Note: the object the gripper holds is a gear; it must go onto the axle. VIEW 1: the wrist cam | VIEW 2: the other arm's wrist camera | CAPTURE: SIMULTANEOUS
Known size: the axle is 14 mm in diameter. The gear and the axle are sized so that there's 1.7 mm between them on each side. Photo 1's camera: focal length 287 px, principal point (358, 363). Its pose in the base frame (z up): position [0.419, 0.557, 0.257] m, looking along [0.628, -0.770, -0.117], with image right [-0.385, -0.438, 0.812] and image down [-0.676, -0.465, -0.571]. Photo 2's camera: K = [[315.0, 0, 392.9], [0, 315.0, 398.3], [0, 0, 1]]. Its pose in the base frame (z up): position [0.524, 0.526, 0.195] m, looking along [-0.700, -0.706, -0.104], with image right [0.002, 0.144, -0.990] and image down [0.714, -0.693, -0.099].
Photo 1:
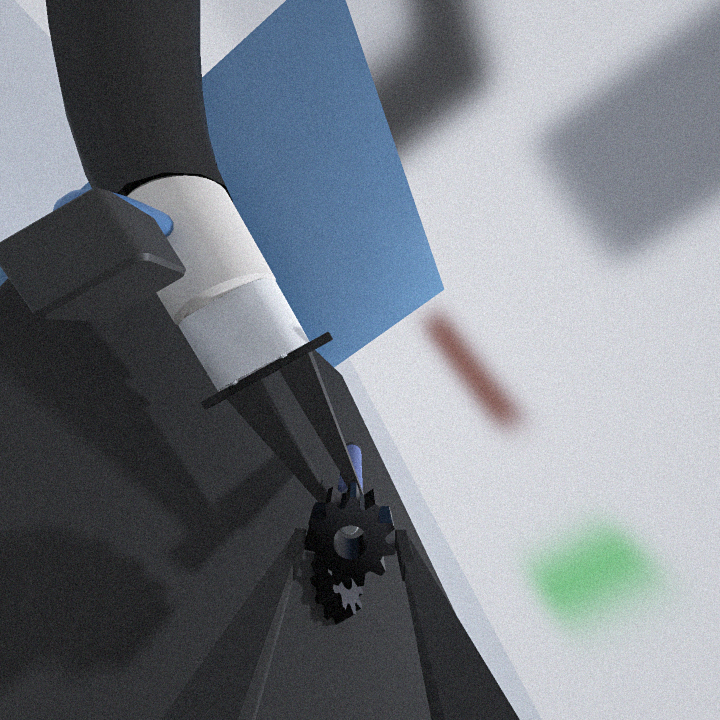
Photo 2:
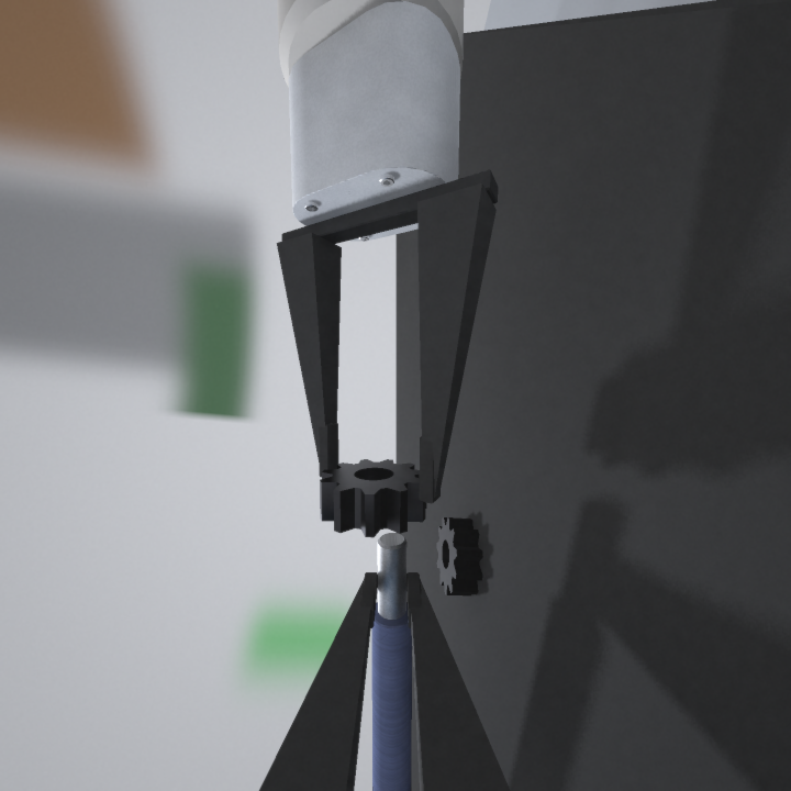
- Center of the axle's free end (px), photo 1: (348, 525)
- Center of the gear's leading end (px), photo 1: (351, 523)
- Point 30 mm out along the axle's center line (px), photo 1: (346, 558)
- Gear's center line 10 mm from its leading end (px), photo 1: (350, 534)
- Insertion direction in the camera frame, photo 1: [0.00, -0.02, 1.00]
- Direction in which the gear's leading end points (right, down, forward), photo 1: [-0.01, -0.03, 1.00]
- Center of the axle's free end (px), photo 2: (392, 538)
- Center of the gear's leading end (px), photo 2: (374, 509)
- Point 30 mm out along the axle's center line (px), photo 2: (392, 478)
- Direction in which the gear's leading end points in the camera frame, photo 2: [0.00, 1.00, 0.08]
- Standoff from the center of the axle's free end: 18.9 mm
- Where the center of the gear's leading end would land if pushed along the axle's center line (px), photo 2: (374, 550)
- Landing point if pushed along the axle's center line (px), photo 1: (351, 505)
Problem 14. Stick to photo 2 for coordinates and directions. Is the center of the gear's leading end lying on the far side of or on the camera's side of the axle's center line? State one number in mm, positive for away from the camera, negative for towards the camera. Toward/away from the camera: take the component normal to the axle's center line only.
-9.3
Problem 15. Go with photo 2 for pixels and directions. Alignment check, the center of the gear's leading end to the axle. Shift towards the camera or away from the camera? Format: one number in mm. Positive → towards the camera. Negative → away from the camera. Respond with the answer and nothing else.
-9.3
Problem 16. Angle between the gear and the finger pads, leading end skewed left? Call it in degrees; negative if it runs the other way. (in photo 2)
-0.4
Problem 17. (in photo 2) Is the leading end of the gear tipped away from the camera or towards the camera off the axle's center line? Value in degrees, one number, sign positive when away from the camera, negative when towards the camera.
-0.7
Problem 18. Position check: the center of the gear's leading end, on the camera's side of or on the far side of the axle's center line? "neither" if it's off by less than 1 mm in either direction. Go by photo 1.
Camera's side
